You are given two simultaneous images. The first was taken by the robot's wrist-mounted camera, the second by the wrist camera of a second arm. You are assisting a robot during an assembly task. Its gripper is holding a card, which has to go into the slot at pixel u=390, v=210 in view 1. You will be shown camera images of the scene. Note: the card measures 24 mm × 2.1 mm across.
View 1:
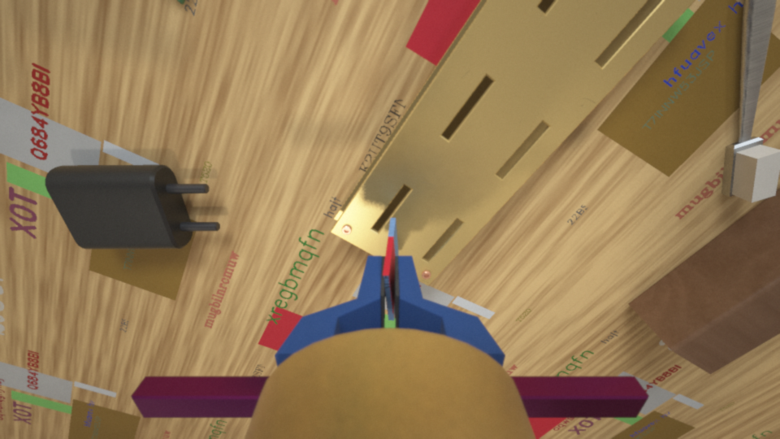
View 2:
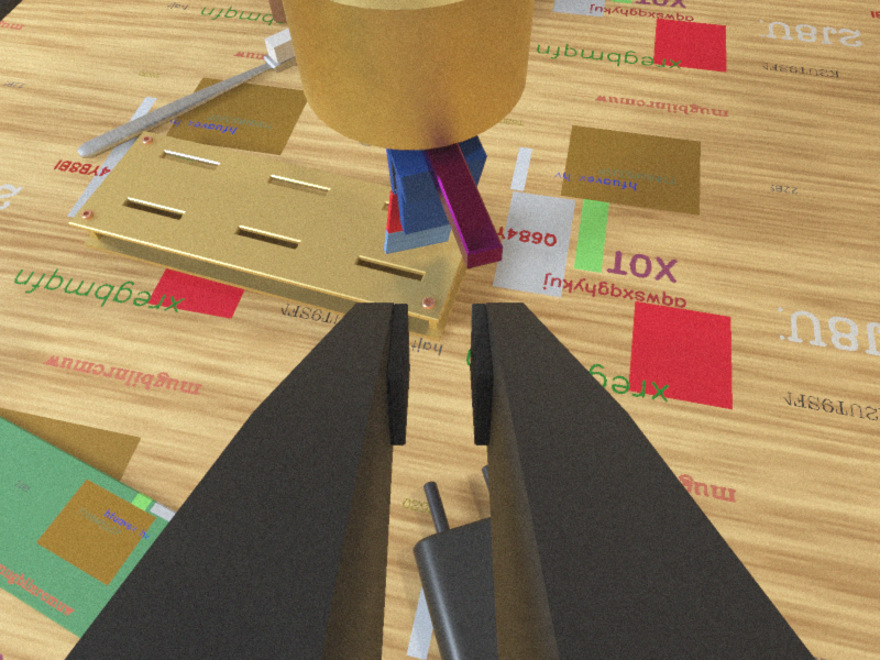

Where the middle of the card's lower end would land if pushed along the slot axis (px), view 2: (417, 257)
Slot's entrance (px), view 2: (389, 268)
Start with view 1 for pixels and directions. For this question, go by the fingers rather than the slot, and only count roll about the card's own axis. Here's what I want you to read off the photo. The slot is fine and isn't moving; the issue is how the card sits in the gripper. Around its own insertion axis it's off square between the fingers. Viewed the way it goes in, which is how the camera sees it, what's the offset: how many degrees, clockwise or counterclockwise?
4 degrees counterclockwise
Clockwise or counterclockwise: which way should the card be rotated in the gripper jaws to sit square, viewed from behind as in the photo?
Clockwise
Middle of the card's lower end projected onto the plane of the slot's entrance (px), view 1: (394, 232)
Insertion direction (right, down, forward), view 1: [0.00, -0.47, 0.88]
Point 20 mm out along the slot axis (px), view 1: (390, 234)
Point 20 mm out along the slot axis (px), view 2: (384, 232)
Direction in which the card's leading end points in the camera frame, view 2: [-0.14, 0.49, 0.86]
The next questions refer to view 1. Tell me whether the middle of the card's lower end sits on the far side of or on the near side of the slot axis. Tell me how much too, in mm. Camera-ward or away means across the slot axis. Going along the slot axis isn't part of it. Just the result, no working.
Far side, 11.1 mm
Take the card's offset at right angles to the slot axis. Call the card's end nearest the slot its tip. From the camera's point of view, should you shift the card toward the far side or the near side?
The near side
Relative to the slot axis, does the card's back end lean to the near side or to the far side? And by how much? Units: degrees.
Far side, 8°
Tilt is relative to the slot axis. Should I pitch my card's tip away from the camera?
Yes.
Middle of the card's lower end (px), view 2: (416, 245)
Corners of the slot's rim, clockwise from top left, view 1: (404, 184), (411, 189), (378, 233), (370, 229)
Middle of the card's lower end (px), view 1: (395, 240)
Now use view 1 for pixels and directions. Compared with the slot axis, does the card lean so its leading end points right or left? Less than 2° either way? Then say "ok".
Right
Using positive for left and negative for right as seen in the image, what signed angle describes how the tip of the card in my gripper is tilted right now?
-5°
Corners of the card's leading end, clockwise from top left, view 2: (383, 250), (446, 237), (448, 241), (385, 254)
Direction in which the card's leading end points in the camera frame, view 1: [0.08, -0.59, 0.80]
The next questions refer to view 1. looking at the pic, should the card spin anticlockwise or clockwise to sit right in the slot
clockwise
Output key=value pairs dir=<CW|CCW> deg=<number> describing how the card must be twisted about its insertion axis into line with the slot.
dir=CW deg=38
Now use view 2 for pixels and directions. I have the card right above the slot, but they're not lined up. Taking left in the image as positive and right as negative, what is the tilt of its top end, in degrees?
-9°
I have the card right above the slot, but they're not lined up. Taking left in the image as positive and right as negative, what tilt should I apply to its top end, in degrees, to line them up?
9°
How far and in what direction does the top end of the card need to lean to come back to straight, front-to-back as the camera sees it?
3° away from the camera
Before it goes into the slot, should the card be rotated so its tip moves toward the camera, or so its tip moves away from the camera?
It should be rotated so its tip moves toward the camera.
